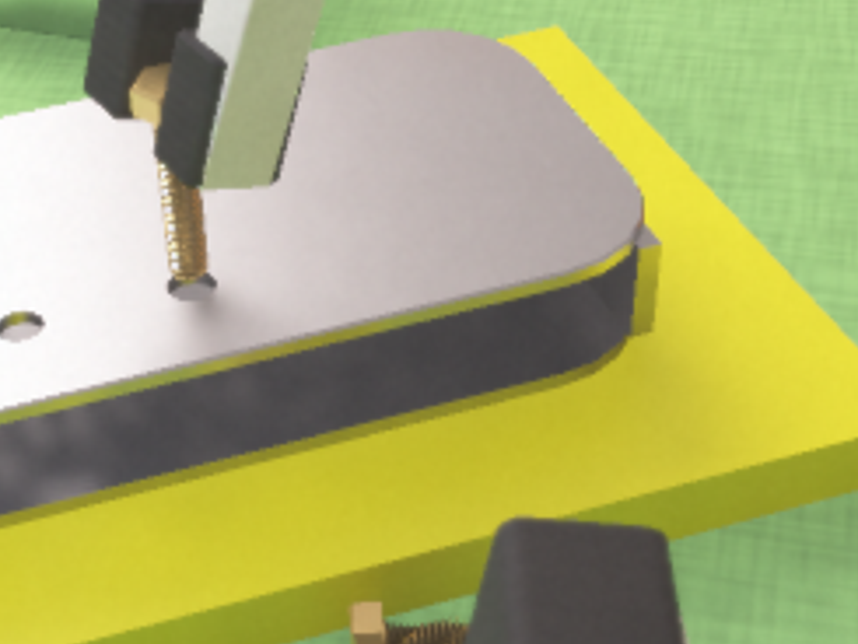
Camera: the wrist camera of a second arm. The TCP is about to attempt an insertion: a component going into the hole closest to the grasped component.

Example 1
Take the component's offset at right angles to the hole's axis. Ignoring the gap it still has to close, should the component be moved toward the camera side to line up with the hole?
Yes
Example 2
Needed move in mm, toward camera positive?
2.0 mm
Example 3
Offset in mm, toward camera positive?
-2.0 mm
